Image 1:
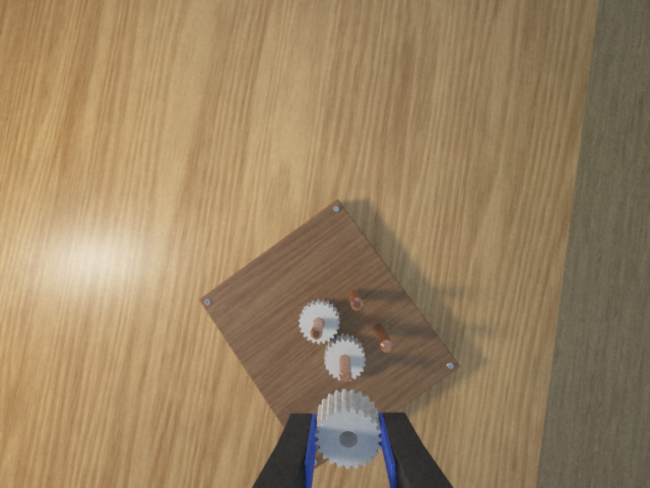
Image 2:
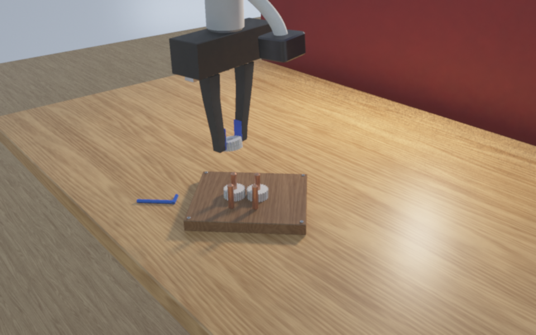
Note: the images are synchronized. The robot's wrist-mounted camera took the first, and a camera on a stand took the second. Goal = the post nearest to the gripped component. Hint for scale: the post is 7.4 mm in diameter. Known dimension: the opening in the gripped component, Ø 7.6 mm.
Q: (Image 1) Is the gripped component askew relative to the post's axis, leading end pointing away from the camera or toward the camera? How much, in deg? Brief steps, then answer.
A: Leading end at x=347, y=416
10 mm back along its center line: x=348, y=436
If it were straight, that would be at x=348, y=432
The difference has a component of 4.4 px away from the camera
At about 2.5 px/mm, that's 4.4 / 2.5 = 1.8 mm
Its rear end leans asin(1.8 / 10) = 10° that way, so its leading end points toward the camera
Answer: 10° toward

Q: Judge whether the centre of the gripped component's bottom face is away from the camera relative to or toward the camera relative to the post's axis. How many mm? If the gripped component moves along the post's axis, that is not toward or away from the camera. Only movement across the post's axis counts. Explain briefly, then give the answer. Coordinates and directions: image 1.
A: Image 1: leading end at x=347, y=416, post at x=345, y=376
Image 2: leading end at x=231, y=147, post at x=233, y=172
Let g be the gap along the axis, d the offset away from image 1's camera, and s the offset to the right in image 1
s ≈ -0.1 mm
In image 1 it looks 15.9 mm out along the axis: 0.43 g + 0.9 d = 15.9
In image 2 it looks 30.5 mm out along the axis: 0.89 g + 0.31 d - 0.35 s = 30.5
Solving: g = 33.7 mm, d = 1.6 mm
Answer: 1.6 mm away
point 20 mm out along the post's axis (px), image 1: x=346, y=396
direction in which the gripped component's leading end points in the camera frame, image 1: [0.06, -0.13, 0.99]
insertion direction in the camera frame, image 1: [0.06, 0.05, 1.00]
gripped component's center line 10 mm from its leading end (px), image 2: x=230, y=140
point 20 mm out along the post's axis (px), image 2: x=232, y=158
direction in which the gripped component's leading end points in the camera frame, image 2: [0.14, 0.93, 0.35]
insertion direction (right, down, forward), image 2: [0.01, 0.89, 0.46]
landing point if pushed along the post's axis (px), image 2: x=232, y=172
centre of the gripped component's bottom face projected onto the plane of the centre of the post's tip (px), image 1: x=345, y=379
